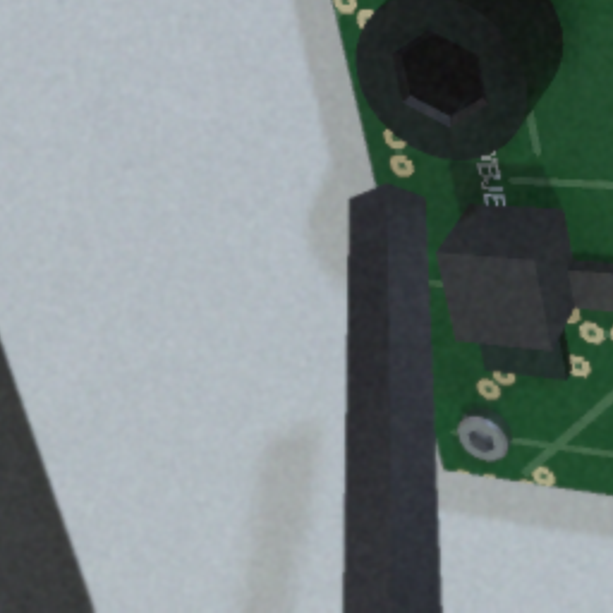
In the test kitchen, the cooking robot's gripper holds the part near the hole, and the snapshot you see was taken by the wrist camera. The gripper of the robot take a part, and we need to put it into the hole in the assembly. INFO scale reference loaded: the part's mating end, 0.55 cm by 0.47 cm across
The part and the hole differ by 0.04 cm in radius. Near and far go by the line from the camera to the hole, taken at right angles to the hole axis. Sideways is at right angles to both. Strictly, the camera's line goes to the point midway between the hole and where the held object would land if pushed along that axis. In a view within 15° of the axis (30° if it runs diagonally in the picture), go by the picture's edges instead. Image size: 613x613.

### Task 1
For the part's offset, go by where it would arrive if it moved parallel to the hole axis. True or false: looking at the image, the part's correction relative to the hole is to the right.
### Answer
False
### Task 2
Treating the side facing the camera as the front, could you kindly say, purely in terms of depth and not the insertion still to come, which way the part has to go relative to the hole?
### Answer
Toward the front
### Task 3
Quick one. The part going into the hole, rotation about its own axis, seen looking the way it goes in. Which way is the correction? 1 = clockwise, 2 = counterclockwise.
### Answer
2
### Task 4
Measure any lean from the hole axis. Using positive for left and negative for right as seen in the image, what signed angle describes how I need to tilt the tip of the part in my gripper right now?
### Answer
-28°
